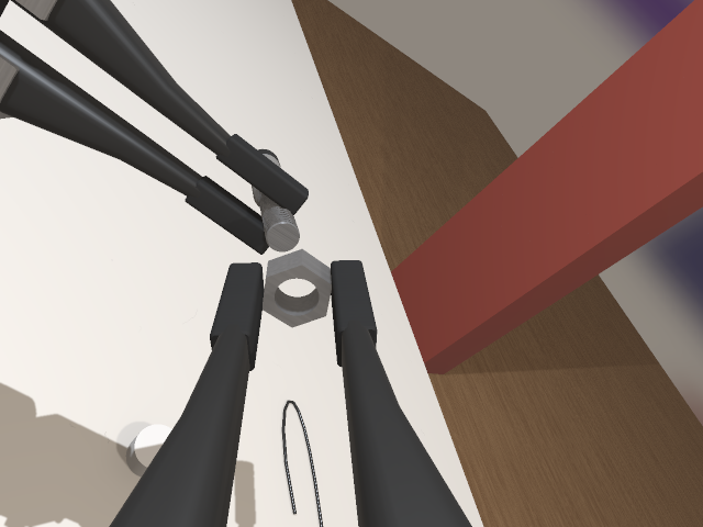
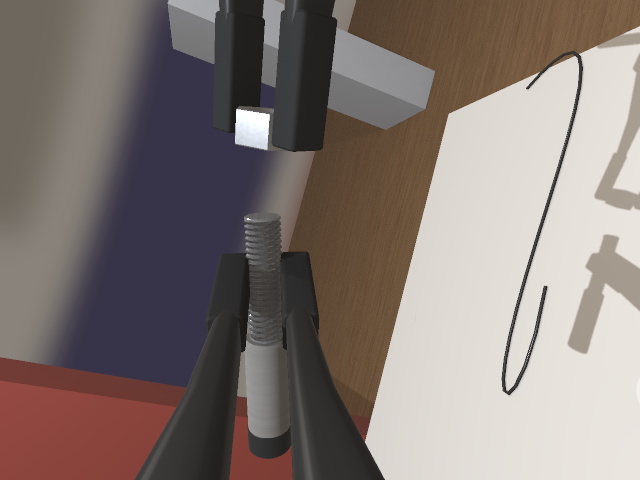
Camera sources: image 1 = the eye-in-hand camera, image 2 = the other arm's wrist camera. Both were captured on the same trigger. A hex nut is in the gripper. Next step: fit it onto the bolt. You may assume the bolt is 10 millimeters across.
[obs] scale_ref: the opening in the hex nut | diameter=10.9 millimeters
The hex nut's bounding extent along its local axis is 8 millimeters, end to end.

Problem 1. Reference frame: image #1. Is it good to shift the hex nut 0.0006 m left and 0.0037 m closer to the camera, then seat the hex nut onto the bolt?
No. Tilt the hex nut's rear end 9 degrees right, pivoting on its leading end. Then make that move, and slide it straight on.
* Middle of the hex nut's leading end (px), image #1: (297,279)
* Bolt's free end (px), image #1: (283,237)
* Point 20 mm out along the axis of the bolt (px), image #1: (292,271)
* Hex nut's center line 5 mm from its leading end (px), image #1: (297,289)
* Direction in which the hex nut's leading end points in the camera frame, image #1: [-0.09, -0.49, 0.87]
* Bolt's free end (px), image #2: (262,216)
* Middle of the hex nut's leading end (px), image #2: (267,144)
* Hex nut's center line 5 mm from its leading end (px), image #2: (269,125)
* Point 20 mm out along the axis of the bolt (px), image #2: (259,137)
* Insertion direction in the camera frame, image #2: [0.00, 0.97, 0.26]
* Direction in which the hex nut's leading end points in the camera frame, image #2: [-0.11, 0.93, 0.36]
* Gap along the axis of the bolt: 0.0181 m
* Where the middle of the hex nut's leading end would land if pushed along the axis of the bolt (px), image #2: (269,213)
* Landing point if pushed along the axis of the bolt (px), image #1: (288,248)
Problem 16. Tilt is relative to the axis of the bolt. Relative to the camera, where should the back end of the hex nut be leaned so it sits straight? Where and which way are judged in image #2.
Away from the camera
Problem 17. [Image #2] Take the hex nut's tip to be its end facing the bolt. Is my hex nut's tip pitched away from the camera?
Yes.
